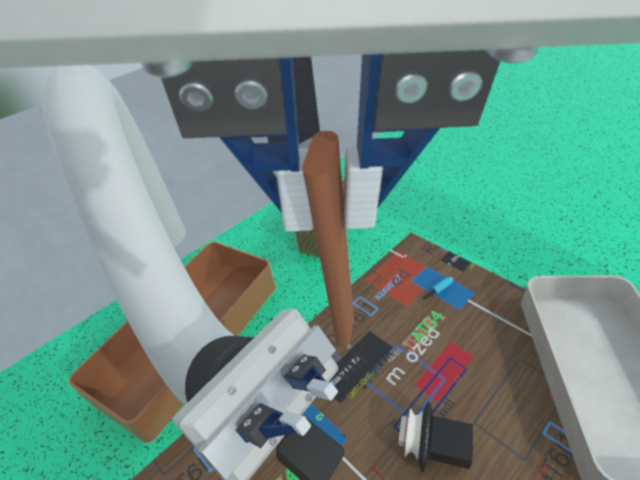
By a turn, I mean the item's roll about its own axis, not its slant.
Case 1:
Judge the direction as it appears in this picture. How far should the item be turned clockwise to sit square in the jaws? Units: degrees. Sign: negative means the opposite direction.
-17
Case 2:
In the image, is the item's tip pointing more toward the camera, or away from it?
away
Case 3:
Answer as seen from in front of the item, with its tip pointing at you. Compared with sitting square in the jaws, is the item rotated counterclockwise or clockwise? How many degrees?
counterclockwise, 17°
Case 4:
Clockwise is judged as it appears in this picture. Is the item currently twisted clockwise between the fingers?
yes
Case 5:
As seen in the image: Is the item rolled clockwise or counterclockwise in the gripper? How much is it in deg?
clockwise, 17°
